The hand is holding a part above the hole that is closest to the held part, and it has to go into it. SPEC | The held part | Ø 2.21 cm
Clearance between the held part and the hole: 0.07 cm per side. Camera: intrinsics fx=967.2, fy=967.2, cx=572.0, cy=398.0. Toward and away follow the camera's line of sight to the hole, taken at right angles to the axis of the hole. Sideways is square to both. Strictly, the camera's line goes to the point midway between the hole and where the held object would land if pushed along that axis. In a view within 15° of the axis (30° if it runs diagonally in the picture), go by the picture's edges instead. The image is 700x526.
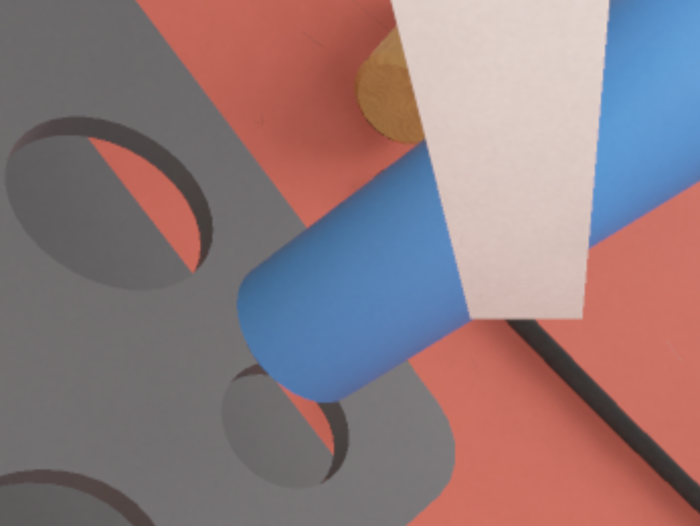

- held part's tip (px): (294, 338)
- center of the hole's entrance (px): (288, 423)
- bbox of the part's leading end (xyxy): [240, 282, 343, 395]
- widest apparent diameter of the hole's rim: 139 px
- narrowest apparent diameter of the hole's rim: 113 px
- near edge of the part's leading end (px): (260, 366)
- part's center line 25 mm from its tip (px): (416, 255)
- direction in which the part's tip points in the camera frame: [-0.78, 0.41, 0.48]
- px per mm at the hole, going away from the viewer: 4.8
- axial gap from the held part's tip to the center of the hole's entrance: 28 mm
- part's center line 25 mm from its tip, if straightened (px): (388, 252)
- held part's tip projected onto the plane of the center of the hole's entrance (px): (212, 413)
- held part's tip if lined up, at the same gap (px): (374, 354)

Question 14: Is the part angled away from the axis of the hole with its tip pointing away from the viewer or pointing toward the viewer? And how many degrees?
10 degrees toward

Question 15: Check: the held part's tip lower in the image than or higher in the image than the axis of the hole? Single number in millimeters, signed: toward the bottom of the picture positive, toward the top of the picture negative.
-9

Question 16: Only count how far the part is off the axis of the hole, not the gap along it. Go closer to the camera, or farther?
Farther.

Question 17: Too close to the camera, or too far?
Too close.
